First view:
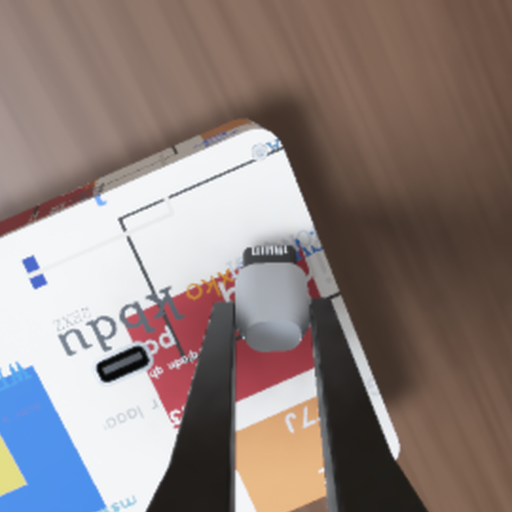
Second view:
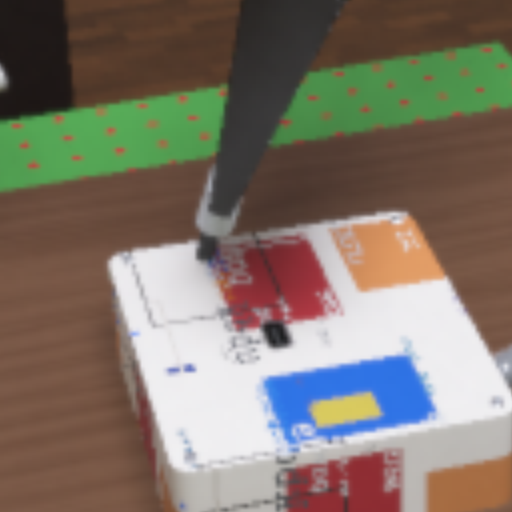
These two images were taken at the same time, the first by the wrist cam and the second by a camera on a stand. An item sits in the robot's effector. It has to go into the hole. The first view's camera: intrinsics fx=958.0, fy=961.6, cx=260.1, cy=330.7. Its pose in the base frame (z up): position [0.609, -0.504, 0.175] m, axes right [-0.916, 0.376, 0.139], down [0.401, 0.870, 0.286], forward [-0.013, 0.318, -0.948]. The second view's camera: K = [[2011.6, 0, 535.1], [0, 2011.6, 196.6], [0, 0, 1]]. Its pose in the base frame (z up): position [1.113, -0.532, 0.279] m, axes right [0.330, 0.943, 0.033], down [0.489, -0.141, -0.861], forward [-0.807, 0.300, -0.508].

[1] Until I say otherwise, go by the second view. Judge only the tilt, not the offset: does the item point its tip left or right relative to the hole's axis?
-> Left

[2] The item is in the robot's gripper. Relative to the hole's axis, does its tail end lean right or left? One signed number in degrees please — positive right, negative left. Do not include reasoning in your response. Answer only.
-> 16

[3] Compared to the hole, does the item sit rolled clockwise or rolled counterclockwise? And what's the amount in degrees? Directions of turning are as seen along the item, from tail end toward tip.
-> 19 degrees clockwise

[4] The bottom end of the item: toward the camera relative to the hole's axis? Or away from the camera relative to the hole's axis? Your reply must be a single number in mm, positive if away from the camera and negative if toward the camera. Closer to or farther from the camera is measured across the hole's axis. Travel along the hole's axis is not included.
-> 40.6

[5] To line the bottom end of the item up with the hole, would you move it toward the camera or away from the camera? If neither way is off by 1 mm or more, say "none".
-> Toward

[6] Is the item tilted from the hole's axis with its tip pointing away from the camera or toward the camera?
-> Away

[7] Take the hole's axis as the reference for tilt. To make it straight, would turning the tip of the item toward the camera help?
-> Yes

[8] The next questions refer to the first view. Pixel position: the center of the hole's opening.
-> (122, 364)

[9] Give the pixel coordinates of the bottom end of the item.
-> (269, 255)

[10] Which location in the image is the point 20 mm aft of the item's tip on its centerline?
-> (271, 301)

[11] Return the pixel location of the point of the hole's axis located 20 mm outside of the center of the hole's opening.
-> (122, 392)

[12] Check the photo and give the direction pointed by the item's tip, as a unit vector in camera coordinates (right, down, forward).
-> [-0.02, -0.57, 0.82]

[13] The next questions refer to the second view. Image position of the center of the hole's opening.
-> (276, 334)

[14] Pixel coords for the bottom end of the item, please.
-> (206, 248)

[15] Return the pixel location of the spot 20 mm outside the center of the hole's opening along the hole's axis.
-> (274, 276)

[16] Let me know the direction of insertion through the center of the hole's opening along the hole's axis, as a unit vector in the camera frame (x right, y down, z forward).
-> [-0.03, 0.86, 0.51]

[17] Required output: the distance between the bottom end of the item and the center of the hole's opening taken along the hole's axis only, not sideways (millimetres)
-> 5.0

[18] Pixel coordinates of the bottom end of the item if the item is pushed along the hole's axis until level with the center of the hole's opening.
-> (206, 262)

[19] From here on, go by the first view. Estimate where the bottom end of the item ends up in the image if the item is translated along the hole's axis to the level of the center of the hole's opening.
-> (266, 251)

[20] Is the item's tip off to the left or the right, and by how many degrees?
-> The right, 11°
